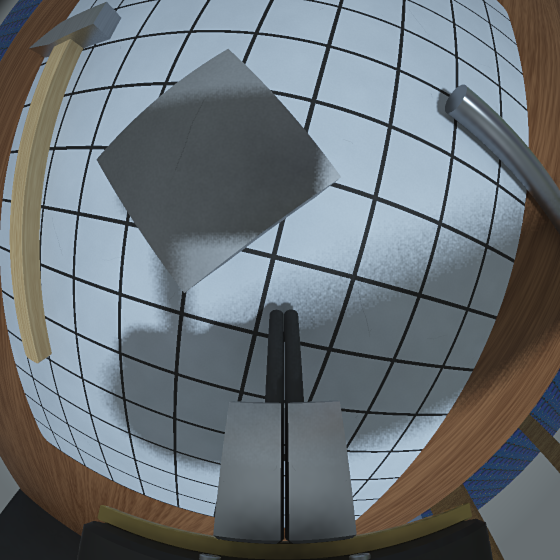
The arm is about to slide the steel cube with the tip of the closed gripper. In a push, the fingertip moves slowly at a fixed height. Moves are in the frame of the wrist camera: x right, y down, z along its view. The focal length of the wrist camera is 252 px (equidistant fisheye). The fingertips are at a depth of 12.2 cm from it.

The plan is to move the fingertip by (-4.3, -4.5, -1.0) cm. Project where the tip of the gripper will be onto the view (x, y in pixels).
(193, 227)

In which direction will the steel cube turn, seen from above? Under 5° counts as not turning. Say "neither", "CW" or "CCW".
CW

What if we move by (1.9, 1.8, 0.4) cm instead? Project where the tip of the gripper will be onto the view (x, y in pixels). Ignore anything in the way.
(320, 352)
